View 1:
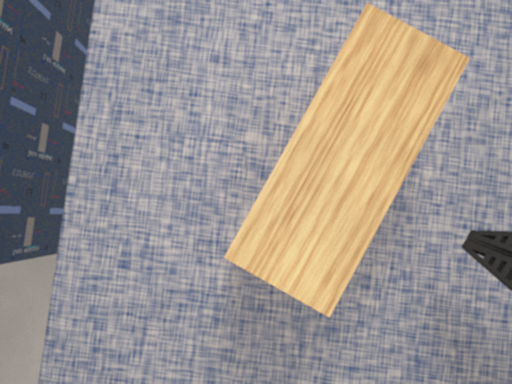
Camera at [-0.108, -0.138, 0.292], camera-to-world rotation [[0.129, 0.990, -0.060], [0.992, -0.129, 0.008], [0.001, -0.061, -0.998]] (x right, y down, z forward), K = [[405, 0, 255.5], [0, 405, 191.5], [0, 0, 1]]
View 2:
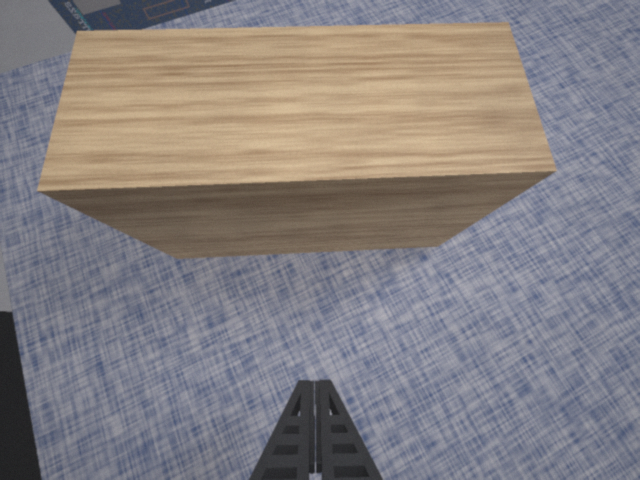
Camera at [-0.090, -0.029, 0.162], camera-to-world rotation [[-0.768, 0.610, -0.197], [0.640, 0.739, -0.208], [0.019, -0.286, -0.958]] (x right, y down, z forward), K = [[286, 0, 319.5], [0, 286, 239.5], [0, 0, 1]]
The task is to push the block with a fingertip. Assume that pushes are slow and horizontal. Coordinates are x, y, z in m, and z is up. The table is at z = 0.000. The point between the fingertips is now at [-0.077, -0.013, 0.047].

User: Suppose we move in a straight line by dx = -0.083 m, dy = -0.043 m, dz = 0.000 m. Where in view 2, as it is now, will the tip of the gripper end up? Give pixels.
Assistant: [396, 174]

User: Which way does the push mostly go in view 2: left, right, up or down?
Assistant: up

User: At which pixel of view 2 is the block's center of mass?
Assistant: [305, 167]

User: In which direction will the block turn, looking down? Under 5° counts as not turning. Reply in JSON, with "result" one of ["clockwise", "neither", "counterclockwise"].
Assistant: {"result": "counterclockwise"}

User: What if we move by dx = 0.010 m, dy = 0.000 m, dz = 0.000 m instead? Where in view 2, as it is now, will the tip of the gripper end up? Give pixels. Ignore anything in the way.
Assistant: [292, 405]

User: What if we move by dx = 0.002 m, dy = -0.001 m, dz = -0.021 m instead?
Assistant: [309, 377]
